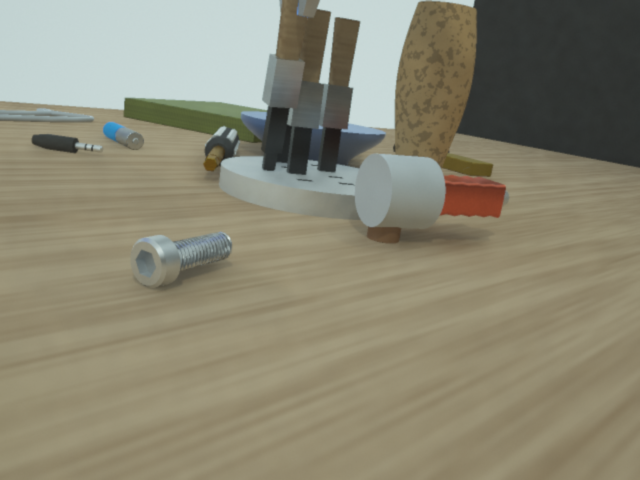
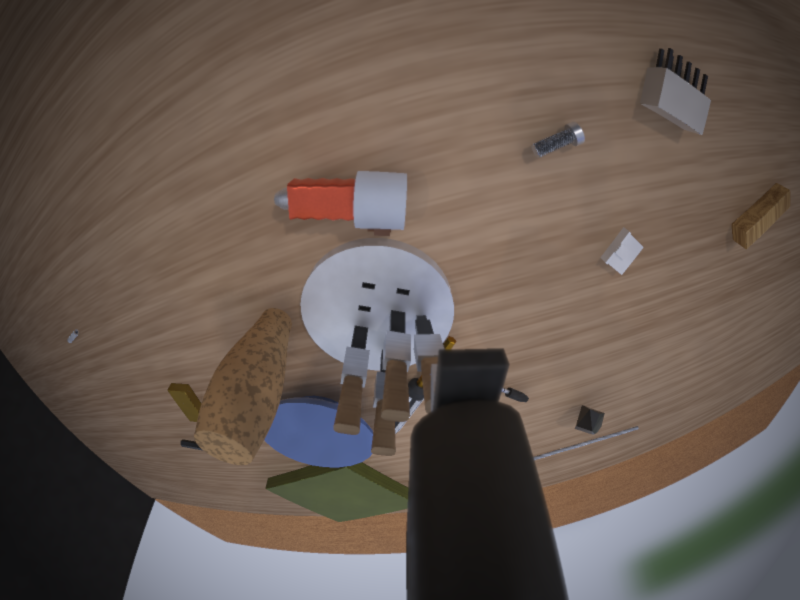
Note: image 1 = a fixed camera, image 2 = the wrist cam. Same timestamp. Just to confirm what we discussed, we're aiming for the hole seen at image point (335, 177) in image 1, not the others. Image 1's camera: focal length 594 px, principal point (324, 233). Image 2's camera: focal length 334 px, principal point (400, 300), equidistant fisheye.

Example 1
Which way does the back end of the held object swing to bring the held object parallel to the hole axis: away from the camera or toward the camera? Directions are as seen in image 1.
Away
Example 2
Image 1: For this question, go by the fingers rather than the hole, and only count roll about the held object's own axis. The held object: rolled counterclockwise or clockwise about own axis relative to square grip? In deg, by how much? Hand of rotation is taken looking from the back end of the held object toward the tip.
Can't tell exactly from this view: probably between 21° clockwise and 8° counterclockwise. I'd look again from closer, or from another side.
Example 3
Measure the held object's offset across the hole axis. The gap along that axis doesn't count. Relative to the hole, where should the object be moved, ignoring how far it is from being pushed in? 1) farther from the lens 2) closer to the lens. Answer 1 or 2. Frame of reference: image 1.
1
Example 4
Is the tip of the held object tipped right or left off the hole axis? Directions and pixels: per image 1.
Left
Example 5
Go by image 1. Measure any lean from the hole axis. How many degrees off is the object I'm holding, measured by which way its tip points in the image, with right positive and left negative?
-3°
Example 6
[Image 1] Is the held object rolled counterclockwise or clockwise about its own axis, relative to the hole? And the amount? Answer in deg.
Can't tell exactly from this view: probably between 6° clockwise and 23° counterclockwise. A closer look or another angle would help.
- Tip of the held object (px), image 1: (268, 169)
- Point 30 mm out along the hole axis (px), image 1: (344, 114)
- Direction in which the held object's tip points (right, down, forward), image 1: [-0.20, 0.87, 0.44]
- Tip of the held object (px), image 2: (420, 316)
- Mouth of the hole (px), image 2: (364, 308)
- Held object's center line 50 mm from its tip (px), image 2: (431, 361)
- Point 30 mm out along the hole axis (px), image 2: (359, 342)
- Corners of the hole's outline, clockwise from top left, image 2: (359, 305), (370, 307), (369, 311), (358, 309)
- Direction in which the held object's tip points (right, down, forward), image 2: [-0.04, -0.37, 0.93]
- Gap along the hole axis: 0.7 mm
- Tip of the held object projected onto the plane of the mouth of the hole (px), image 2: (420, 316)
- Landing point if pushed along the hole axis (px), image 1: (268, 171)
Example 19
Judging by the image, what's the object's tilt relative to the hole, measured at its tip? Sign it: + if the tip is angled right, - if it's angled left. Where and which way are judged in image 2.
-2°
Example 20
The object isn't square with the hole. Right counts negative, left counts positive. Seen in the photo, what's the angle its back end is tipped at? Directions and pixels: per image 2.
-2°
